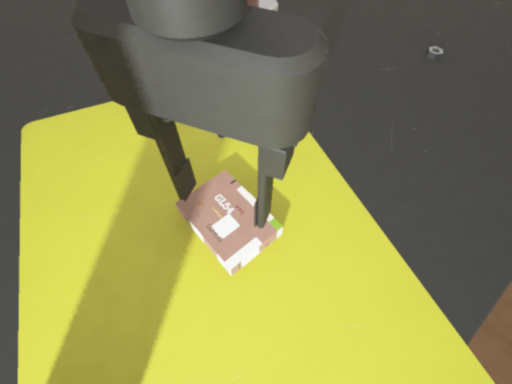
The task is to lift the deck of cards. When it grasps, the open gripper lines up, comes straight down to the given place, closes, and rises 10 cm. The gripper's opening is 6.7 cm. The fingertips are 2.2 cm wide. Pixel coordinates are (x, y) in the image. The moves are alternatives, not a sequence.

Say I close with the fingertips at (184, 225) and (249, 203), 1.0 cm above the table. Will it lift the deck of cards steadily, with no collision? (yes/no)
no

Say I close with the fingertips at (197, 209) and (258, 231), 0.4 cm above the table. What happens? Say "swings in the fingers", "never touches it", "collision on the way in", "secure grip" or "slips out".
collision on the way in
